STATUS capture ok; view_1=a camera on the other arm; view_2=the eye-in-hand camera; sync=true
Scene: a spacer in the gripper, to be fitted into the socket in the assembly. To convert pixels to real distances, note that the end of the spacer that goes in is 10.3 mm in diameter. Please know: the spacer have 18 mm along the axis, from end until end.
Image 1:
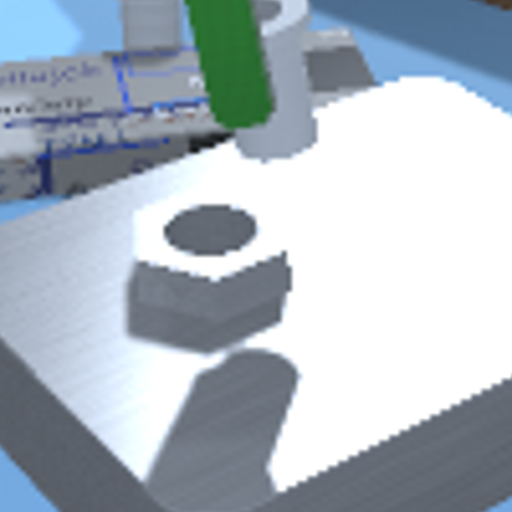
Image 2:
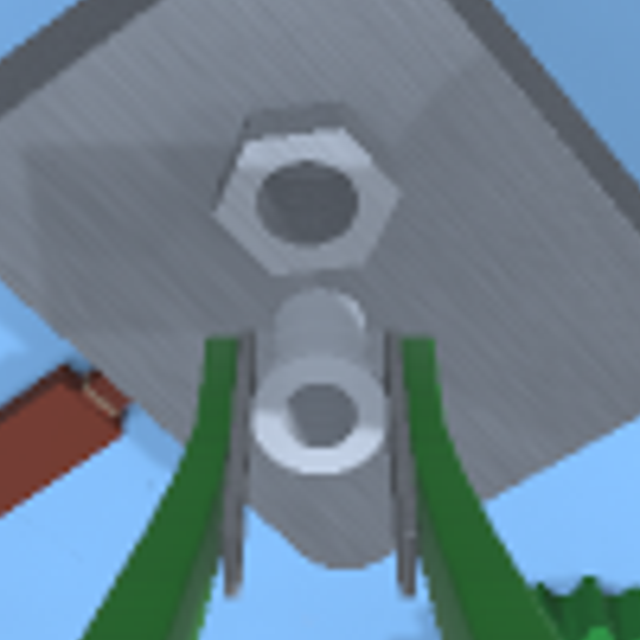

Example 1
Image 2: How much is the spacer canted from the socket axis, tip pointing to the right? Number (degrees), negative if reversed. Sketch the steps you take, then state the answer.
Tip at [319, 330]
10 mm back along its center line: [319, 376]
If it were straight, that would be at [320, 389]
The difference has a component of 0.7 px to the left
At about 9.47 px/mm, that's 0.7 / 9.47 = 0.1 mm
Its tail end leans asin(0.1 / 10) = 1° that way, so its tip points to the right
So: 1

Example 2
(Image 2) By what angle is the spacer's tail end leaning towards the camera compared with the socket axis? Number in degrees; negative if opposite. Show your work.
Tip at [319, 330]
10 mm back along its center line: [319, 376]
If it were straight, that would be at [320, 389]
The difference has a component of 11.9 px nearer to the camera
At about 7.34 px/mm, that's 11.9 / 7.34 = 1.6 mm
Its tail end leans asin(1.6 / 10) = 9° that way, so its tip points further from the camera
So: 9

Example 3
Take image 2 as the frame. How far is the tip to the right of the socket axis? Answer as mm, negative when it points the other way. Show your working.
Tip at [319, 330], socket at [307, 204]
Gap along the axis ≈ 12.4 mm
Pushed straight in, it lands at [319, 264]
Its miss has a component of 11.5 px to the right
Scale that way ≈ 8.58 px/mm
Offset = 11.5 / 8.58 = 1.3 mm
So: 1.3

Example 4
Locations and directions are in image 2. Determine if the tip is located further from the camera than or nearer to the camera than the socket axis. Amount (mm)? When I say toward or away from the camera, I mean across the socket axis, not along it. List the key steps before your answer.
Image 2: tip at [319, 330], socket at [307, 204]
Image 1: tip at [278, 140], socket at [211, 229]
Let g be the gap along the axis, d the offset away from image 2's camera, and s the offset to the right in image 2
s ≈ 1.3 mm
In image 2 it looks 14.0 mm out along the axis: 0.55 g + 0.83 d - 0.01 s = 14.0
In image 1 it looks 10.6 mm out along the axis: 0.84 g - 0.06 d + 0.55 s = 10.6
Solving: g = 12.4 mm, d = 8.7 mm
So: further, 8.7 mm
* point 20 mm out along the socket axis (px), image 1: [204, 90]
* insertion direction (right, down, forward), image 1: [-0.03, 0.86, 0.51]
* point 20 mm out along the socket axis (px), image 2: [307, 310]
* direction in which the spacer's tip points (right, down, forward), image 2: [0.00, -0.37, 0.93]
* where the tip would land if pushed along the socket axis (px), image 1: [280, 224]
